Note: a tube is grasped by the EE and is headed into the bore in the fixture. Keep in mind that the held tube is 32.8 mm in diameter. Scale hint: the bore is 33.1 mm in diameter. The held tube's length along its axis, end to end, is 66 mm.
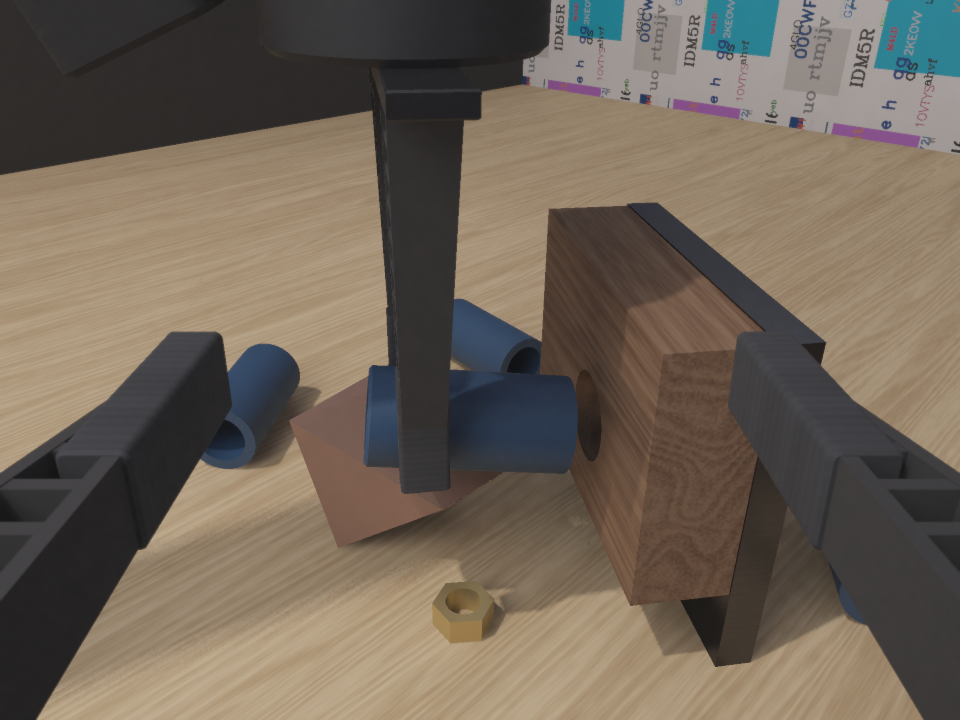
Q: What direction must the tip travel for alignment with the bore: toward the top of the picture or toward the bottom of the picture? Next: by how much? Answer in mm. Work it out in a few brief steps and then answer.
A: Tip at [564, 424], bore at [587, 415]
Gap along the axis ≈ 13.4 mm
Pushed straight in, it lands at [602, 421]
Its miss has a component of 7.4 px toward the bottom of the picture
Scale that way ≈ 2.88 px/mm
Offset = 7.4 / 2.88 = 2.6 mm
=> 2.6 mm up
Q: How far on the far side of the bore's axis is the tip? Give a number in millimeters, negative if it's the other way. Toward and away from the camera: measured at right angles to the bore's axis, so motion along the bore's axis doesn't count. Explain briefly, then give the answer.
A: Tip at [564, 424], bore at [587, 415]
Gap along the axis ≈ 13.4 mm
Pushed straight in, it lands at [602, 421]
Its miss has a component of 14.7 px to the near side
Scale that way ≈ 0.81 px/mm
Offset = 14.7 / 0.81 = 18.1 mm
=> -18.1
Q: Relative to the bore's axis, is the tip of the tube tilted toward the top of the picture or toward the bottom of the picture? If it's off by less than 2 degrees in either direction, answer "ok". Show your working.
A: Tip at [564, 424]
50 mm back along its center line: [414, 417]
If it were straight, that would be at [414, 436]
The difference has a component of 18.7 px toward the top of the picture
At about 3.08 px/mm, that's 18.7 / 3.08 = 6.1 mm
Its back end leans asin(6.1 / 50) = 7° that way, so its tip points toward the bottom of the picture
=> down
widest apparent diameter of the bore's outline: 92 px
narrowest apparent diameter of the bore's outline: 25 px
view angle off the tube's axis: 75 degrees
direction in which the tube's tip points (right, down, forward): [0.99, 0.06, 0.15]
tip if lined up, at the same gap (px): [551, 418]
